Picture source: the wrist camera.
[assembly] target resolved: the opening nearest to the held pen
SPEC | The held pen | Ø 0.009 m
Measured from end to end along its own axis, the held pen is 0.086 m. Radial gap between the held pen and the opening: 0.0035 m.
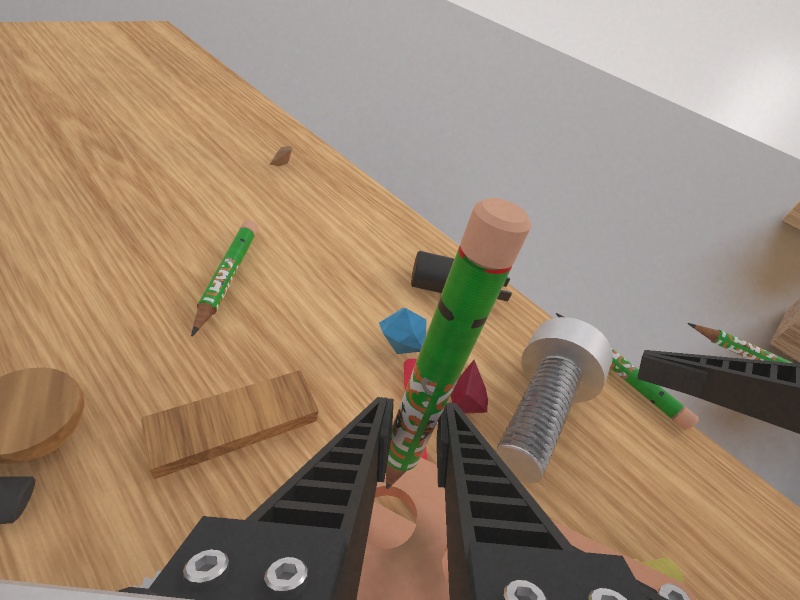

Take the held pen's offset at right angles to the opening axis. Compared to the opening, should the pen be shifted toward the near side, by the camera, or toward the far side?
Toward the near side, 7 mm.
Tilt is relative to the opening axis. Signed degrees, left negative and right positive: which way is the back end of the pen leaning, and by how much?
+11.7°
